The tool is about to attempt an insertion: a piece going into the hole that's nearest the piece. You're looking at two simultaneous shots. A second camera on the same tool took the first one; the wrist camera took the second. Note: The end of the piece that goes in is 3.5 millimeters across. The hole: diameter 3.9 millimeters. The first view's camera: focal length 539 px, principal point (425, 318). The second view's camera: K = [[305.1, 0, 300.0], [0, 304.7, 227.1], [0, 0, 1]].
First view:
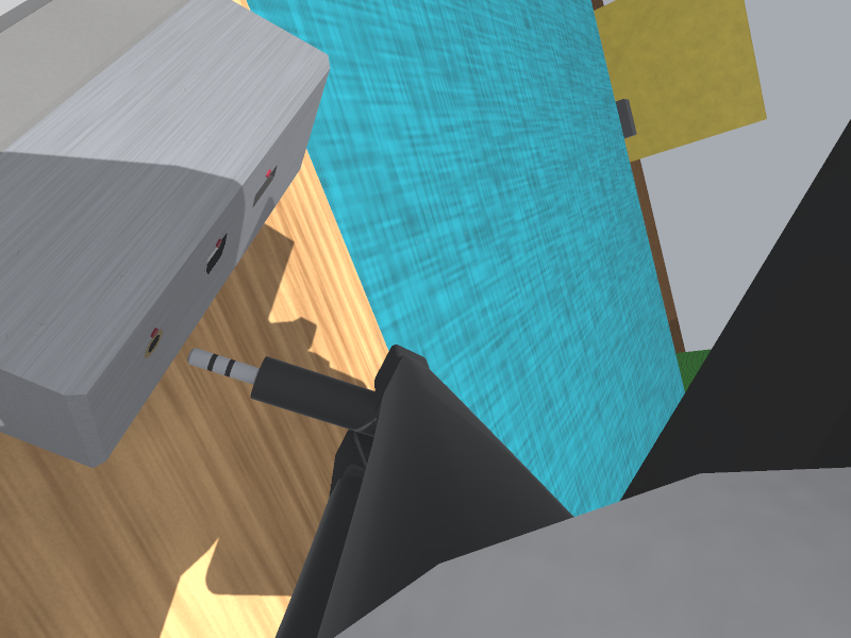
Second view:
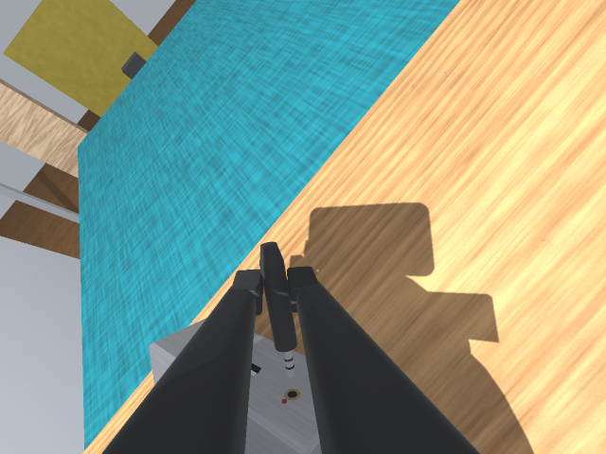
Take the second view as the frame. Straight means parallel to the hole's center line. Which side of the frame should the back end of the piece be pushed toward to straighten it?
Right
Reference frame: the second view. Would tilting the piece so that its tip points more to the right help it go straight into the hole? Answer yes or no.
no
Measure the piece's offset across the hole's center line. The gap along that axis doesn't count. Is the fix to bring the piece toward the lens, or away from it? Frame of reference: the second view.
Toward the lens, 2.4 mm.
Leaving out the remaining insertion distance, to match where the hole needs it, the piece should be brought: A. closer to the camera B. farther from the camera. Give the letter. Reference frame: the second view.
A
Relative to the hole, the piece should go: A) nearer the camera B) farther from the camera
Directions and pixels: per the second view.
A
